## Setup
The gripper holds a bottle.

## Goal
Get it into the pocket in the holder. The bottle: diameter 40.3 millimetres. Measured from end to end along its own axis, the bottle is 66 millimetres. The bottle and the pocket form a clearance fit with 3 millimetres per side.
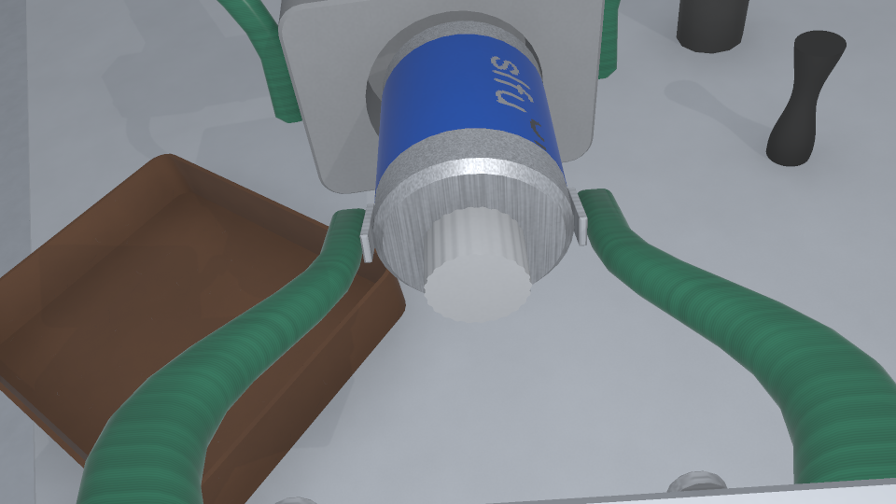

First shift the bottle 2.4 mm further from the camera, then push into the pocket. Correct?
No. Swing the bottle's back end 6° to the right, pivoting on its leading end. Then make that move, and push it straight in.

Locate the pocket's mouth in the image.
x=455, y=97

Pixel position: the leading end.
x=462, y=91

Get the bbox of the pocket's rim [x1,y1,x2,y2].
[365, 10, 542, 168]

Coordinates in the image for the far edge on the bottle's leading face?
x=476, y=146

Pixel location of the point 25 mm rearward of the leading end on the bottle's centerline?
x=466, y=152

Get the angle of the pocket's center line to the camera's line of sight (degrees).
32

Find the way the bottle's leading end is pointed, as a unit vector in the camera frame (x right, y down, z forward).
[-0.03, -0.73, 0.68]

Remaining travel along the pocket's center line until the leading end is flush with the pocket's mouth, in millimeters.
2.0 mm

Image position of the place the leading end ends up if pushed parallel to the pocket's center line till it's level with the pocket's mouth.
x=461, y=87

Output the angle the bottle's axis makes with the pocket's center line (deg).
6
